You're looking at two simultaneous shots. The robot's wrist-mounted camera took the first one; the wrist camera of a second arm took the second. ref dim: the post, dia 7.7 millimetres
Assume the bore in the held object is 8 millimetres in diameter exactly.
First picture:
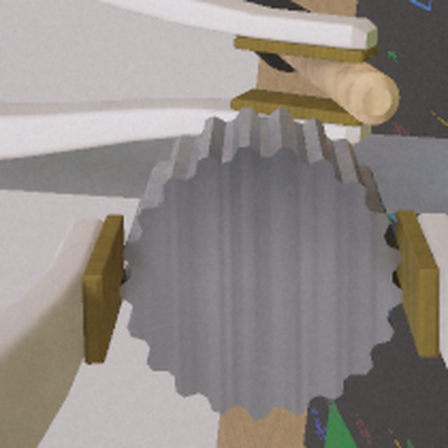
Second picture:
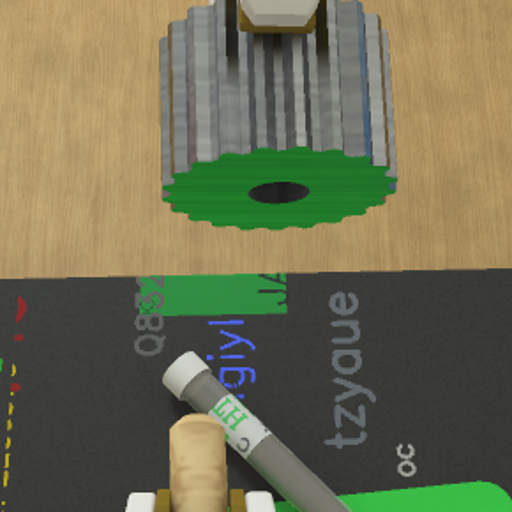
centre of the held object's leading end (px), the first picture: x=261, y=228
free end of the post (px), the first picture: x=377, y=101
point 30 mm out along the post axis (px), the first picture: x=442, y=147
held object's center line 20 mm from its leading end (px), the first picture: x=262, y=283
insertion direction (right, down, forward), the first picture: [-0.21, -0.13, 0.97]
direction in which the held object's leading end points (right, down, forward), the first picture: [-0.03, -0.14, 0.99]
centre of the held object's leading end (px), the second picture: x=278, y=193
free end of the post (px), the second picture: x=196, y=418
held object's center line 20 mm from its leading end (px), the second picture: x=273, y=51
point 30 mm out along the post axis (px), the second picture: x=189, y=228
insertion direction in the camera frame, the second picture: [0.05, 0.93, -0.37]
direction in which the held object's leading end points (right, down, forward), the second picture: [0.03, 0.98, -0.21]
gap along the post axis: 23.6 mm
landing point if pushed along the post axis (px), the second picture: x=291, y=361
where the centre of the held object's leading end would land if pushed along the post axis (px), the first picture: x=231, y=180
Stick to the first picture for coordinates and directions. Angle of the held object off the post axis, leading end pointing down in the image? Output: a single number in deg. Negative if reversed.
-0.3
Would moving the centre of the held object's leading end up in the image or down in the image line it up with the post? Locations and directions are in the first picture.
up
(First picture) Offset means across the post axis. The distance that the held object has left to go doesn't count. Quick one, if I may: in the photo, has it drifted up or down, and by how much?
Down, 10.6 mm
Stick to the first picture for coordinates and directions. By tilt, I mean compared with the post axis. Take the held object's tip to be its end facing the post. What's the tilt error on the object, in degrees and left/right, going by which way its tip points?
10.0° right
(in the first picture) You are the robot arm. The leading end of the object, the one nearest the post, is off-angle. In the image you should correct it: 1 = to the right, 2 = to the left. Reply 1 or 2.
2
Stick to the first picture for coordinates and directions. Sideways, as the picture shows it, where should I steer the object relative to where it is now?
Further right
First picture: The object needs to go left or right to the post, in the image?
Right
